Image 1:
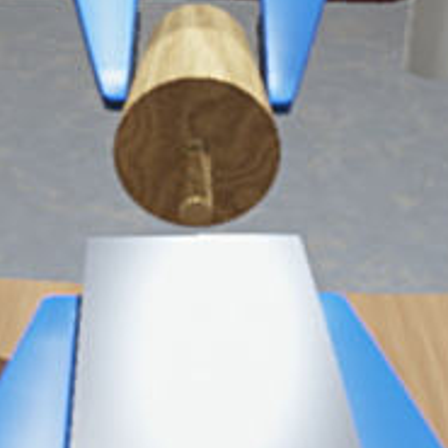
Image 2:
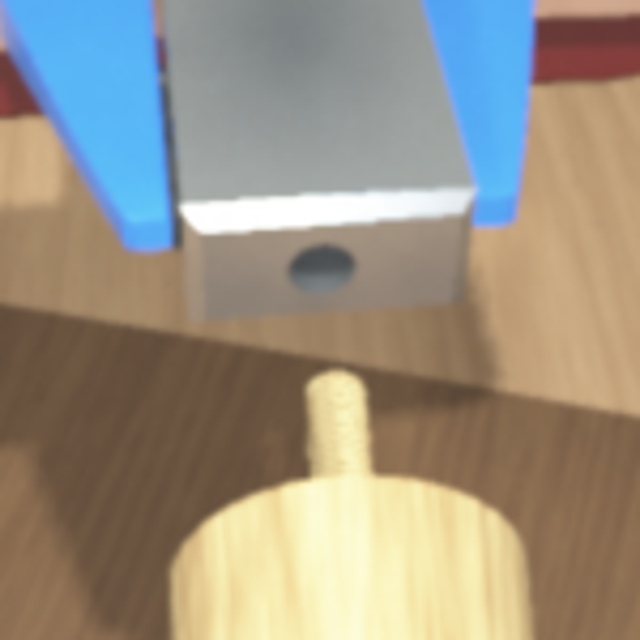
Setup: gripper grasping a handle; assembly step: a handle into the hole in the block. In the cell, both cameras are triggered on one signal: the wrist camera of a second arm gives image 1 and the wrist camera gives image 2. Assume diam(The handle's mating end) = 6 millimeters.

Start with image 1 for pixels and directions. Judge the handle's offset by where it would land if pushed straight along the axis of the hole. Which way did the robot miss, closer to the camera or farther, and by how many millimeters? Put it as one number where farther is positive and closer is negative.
-0.9 mm
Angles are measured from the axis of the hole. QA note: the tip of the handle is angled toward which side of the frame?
Left
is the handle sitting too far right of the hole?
yes
